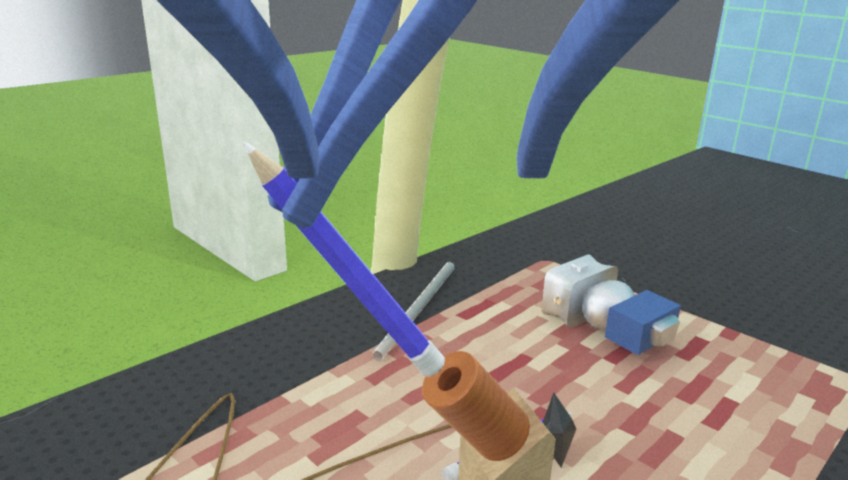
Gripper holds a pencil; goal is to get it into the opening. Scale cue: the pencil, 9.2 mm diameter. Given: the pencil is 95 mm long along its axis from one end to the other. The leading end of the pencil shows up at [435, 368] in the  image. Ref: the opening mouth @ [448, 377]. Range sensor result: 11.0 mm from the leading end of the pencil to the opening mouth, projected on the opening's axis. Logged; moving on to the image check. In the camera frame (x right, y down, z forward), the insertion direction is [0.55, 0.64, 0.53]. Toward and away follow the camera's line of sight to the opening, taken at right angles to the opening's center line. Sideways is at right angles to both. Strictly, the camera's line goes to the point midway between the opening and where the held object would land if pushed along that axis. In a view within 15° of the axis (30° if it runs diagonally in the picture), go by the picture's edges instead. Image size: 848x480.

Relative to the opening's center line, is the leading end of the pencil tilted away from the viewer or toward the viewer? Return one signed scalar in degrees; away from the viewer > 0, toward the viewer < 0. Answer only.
-11
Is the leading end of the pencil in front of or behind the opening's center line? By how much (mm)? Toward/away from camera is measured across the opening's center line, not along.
In front, 4.1 mm
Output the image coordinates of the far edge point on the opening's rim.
[442, 371]
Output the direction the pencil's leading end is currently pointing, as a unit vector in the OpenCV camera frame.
[0.58, 0.74, 0.35]
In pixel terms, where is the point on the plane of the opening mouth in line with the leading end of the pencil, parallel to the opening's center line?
[452, 385]
